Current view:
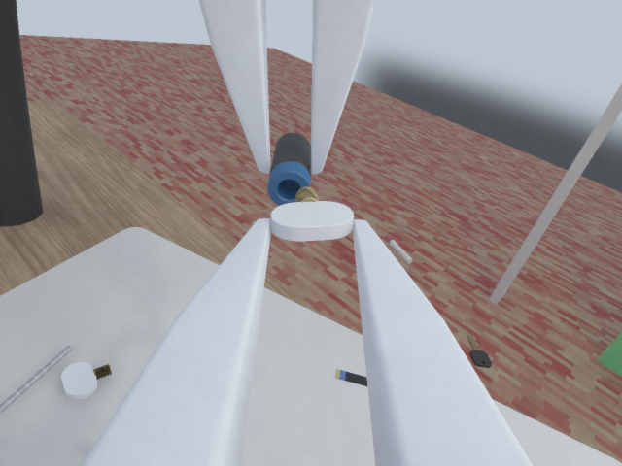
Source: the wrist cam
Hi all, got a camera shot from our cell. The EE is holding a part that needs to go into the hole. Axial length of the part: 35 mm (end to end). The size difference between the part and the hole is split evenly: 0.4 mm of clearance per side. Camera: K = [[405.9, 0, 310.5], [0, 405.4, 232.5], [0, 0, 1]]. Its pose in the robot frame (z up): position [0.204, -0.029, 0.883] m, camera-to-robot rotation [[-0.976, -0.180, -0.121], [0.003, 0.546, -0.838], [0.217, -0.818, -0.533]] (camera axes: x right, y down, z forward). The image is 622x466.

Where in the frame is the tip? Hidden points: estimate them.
[306, 196]

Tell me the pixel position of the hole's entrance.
[288, 190]

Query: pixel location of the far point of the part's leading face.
[305, 206]

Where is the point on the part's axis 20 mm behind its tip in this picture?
[311, 215]

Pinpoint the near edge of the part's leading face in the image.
[306, 186]

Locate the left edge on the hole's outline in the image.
[277, 189]

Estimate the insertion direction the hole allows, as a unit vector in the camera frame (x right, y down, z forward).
[0.01, -0.60, 0.80]

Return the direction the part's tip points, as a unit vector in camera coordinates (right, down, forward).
[-0.11, -0.47, 0.87]

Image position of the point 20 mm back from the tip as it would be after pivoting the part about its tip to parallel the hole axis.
[305, 222]

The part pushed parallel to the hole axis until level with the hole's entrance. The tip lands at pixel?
[306, 189]

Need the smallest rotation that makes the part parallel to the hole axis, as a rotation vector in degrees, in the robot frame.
[-10, 0, -5]

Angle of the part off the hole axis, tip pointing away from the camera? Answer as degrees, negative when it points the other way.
9

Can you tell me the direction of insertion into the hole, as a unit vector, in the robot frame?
[0.00, -1.00, 0.07]

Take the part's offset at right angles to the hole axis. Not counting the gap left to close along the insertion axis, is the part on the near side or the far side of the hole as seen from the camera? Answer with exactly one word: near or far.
near

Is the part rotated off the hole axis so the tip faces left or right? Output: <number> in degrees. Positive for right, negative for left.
-6

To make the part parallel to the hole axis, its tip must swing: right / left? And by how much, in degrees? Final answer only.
6° right

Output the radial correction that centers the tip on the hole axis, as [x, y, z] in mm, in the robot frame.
[7.9, -0.2, -2.6]
